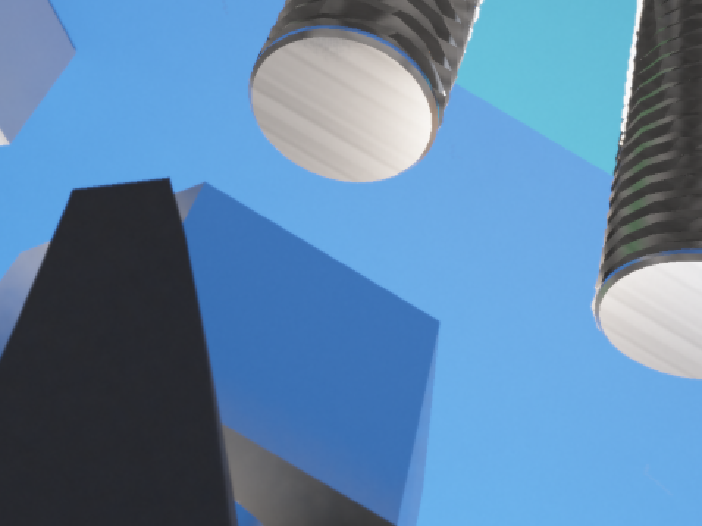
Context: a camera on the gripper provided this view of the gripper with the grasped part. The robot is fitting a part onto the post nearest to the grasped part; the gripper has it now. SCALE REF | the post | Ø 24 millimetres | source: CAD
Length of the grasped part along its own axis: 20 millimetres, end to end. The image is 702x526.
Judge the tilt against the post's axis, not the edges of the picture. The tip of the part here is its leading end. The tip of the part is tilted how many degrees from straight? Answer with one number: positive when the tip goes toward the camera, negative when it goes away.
-9°
